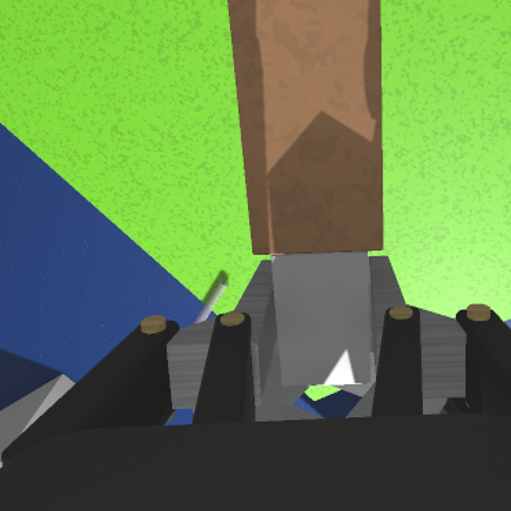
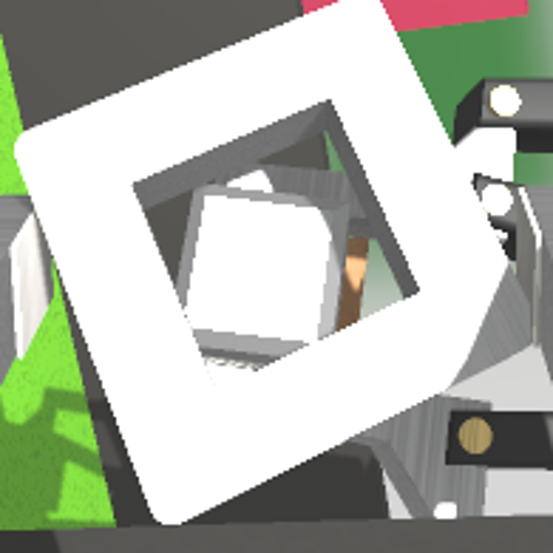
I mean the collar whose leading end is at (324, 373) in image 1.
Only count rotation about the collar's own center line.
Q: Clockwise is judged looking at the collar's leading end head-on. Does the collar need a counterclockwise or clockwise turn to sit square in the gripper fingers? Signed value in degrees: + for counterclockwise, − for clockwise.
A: +24.3
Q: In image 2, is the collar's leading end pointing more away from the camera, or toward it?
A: Away
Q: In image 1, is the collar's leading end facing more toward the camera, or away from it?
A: Toward
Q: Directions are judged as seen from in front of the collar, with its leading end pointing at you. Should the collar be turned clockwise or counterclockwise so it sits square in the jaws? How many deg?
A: Counterclockwise, 24.3°
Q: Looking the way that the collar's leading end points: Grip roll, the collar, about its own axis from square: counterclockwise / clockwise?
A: Counterclockwise
